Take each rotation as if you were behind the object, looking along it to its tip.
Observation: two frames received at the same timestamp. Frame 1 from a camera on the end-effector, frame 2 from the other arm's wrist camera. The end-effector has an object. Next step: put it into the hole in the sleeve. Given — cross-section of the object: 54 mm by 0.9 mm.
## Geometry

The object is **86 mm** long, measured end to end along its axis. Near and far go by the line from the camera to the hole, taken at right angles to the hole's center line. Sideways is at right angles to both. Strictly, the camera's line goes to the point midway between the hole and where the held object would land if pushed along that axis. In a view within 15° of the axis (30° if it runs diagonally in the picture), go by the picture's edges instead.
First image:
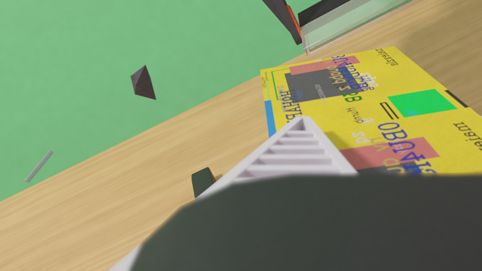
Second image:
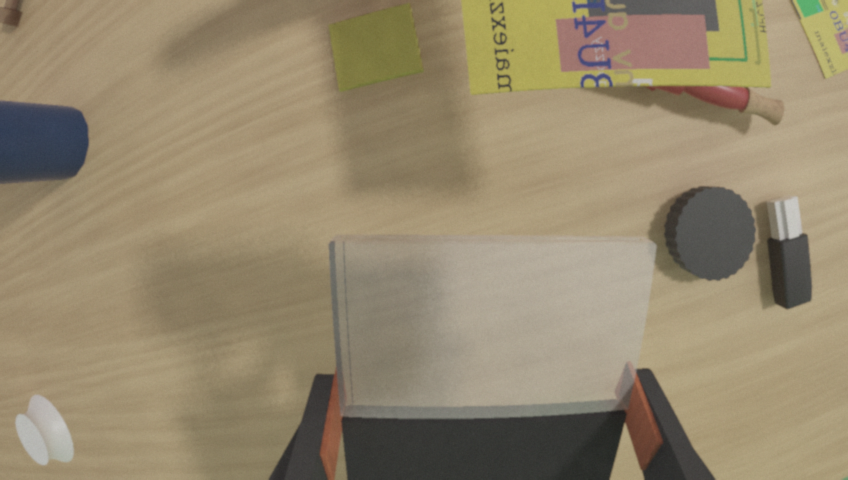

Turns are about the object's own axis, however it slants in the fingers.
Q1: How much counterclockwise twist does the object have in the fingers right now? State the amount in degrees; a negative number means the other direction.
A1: 11

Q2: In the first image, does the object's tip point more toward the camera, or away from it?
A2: away
